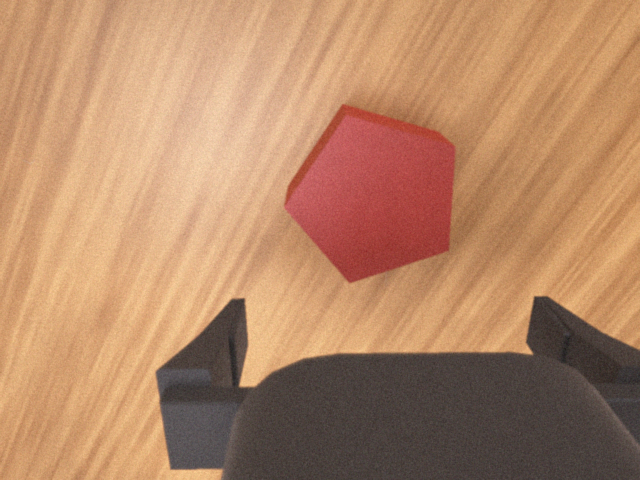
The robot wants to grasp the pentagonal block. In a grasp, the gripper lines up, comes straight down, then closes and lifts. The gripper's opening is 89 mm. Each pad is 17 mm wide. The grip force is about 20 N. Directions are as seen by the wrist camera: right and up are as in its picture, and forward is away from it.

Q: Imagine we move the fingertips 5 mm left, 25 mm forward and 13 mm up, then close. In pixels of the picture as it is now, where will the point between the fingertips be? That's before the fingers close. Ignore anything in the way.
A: (364, 273)

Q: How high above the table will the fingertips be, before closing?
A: 10 mm

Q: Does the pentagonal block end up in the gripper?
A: No
